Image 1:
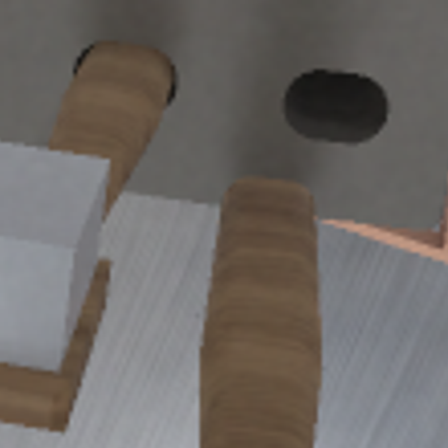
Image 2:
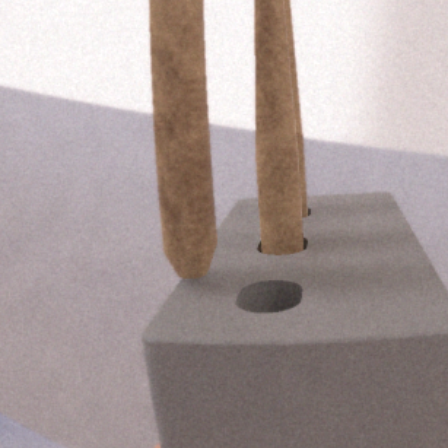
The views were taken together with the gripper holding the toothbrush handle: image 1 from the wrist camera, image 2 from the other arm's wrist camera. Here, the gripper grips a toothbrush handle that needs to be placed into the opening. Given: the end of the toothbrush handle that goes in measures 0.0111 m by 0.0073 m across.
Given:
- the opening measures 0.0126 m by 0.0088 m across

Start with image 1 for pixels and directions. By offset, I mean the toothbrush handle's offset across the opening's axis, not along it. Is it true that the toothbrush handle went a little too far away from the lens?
Yes

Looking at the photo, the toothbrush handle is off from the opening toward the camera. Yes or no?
No

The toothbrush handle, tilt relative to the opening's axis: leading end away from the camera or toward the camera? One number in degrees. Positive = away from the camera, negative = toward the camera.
0
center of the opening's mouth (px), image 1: (335, 107)
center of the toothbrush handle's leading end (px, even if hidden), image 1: (269, 197)
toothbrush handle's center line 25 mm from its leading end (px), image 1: (265, 267)
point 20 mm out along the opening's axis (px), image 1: (340, 152)
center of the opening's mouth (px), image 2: (269, 295)
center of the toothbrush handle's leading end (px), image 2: (193, 271)
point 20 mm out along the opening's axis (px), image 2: (260, 153)
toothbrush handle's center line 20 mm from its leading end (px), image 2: (182, 140)
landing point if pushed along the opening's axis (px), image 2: (194, 280)
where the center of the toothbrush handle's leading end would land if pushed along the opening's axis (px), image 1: (269, 193)
